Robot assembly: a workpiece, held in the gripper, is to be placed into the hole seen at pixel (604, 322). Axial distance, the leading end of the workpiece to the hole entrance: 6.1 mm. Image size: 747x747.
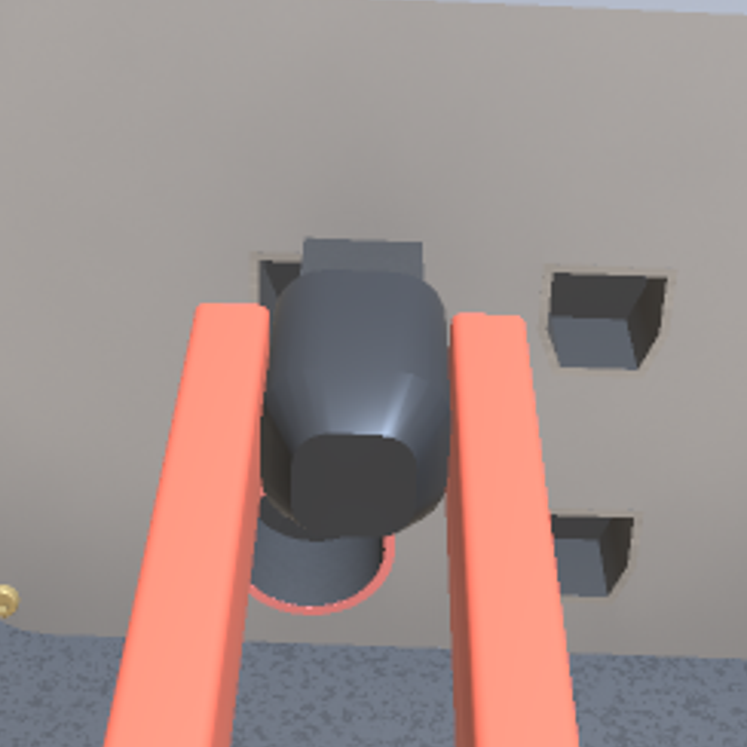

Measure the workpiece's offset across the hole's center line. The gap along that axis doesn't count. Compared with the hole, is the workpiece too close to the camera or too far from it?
Too close
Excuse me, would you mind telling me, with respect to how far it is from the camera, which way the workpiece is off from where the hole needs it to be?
Too near the camera
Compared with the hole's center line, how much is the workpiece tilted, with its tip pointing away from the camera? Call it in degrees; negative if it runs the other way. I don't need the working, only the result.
0
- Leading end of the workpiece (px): (361, 288)
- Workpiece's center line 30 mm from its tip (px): (355, 435)
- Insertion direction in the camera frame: [0.00, -0.50, 0.87]
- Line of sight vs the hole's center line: 29°
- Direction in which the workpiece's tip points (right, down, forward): [0.00, -0.50, 0.87]
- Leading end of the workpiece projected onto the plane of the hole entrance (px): (362, 263)
